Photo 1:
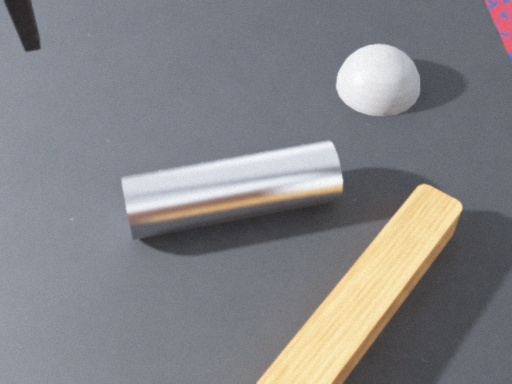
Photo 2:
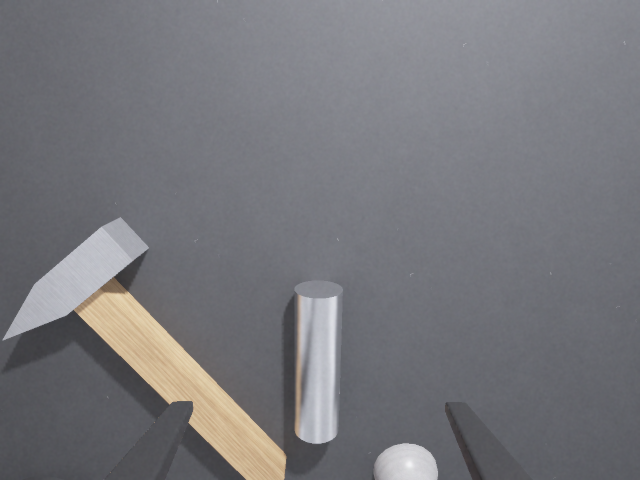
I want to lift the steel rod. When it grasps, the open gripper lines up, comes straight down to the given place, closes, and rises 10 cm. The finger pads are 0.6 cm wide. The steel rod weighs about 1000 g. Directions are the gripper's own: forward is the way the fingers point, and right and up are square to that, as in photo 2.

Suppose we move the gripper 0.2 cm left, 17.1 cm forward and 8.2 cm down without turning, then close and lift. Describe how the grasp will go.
It's held firmly, and lifts cleanly.

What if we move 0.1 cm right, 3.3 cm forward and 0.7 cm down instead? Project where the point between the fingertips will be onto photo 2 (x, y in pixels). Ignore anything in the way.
(321, 374)

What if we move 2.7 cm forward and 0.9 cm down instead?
(319, 386)

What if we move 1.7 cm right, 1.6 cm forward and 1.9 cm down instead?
(359, 420)

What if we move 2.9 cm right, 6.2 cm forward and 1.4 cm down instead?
(373, 354)
